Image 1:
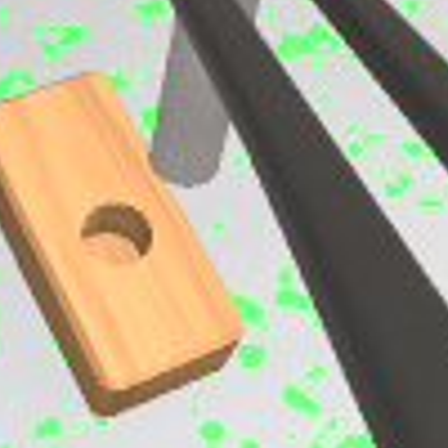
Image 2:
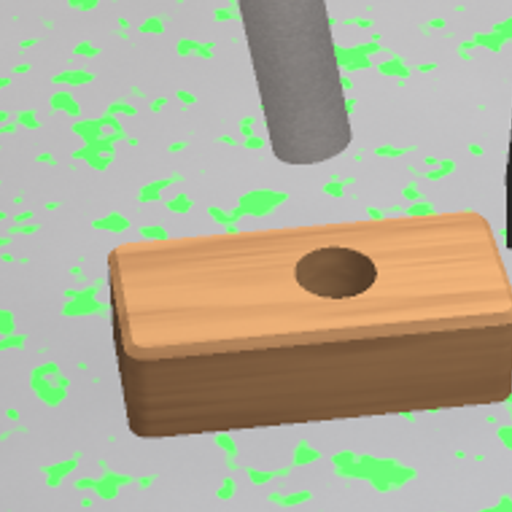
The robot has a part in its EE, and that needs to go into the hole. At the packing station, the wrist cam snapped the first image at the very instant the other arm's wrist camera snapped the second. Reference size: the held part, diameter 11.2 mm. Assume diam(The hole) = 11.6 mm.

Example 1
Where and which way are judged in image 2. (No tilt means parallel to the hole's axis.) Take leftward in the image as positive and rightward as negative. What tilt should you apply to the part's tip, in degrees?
11.6°
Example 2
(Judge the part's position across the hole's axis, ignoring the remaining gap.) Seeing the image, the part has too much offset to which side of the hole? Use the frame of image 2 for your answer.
The left
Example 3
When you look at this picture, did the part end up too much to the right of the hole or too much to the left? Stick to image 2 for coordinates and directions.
left
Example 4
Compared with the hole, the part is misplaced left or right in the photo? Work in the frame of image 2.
Left
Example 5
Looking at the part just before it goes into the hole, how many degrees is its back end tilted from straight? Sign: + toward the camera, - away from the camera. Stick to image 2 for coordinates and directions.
-2.7°
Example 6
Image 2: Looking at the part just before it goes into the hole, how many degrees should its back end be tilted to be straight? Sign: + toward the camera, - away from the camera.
+2.7°
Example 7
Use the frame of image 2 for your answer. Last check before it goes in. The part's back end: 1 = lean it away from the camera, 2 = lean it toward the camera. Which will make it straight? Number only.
2
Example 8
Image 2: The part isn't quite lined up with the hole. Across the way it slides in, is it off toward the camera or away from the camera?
away
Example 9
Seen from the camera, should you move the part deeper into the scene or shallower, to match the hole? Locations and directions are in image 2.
Shallower
